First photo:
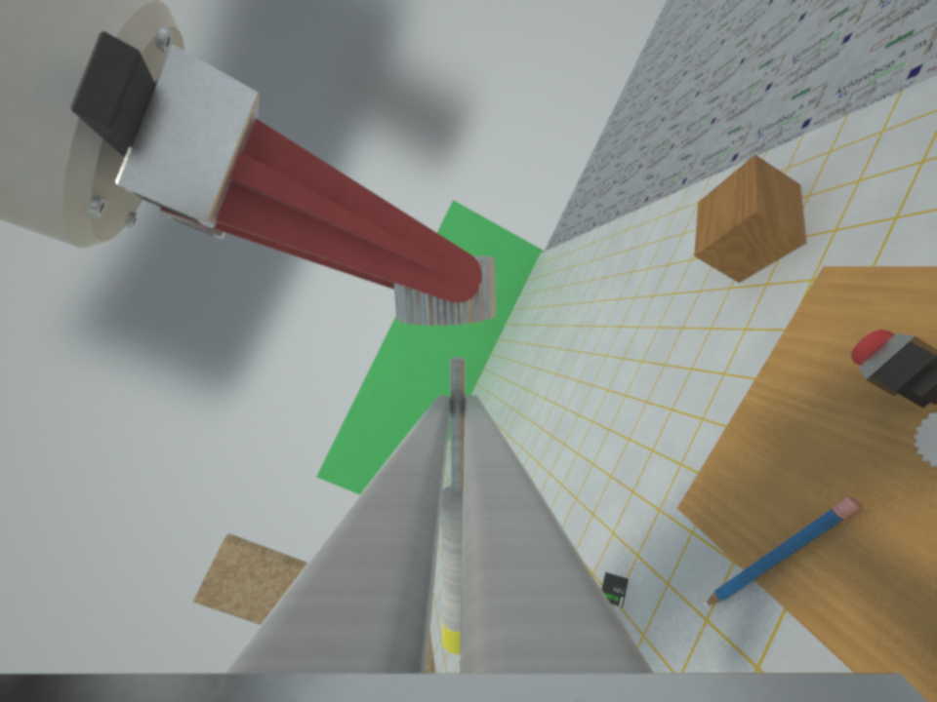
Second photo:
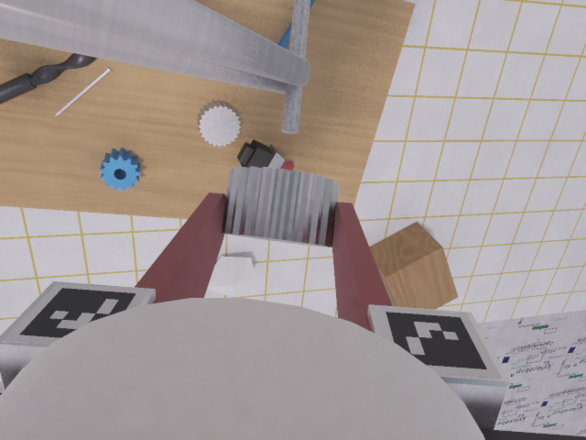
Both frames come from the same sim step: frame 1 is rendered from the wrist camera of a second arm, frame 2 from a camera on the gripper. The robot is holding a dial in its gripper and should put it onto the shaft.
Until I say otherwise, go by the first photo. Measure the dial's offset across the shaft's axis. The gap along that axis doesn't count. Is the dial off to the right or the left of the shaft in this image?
The left
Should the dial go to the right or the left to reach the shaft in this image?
The right
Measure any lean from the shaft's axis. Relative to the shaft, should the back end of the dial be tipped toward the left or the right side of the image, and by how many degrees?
Toward the right side, 2.0 degrees
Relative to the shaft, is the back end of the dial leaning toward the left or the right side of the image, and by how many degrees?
Toward the left side, 2.0 degrees
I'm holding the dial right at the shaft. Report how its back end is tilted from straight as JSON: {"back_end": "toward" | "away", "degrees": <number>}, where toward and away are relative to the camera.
{"back_end": "toward", "degrees": 2.8}
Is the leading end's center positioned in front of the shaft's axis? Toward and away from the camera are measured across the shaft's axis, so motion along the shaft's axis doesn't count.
yes
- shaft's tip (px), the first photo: (457, 358)
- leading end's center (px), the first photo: (446, 315)
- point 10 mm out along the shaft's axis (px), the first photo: (457, 331)
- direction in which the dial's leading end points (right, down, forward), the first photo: [0.03, 0.97, 0.26]
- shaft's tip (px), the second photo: (289, 132)
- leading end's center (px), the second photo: (284, 178)
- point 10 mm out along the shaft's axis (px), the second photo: (286, 162)
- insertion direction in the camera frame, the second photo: [0.10, -1.00, 0.01]
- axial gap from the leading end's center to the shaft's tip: 0.0158 m
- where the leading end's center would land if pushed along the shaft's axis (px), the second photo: (289, 129)
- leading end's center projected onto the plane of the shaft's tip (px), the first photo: (446, 359)
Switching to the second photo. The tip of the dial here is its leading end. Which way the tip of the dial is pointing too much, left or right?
It points too much to the right.
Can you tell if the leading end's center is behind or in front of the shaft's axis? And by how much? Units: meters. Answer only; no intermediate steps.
in front, 0.0042 m
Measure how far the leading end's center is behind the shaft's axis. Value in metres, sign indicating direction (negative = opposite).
-0.0042
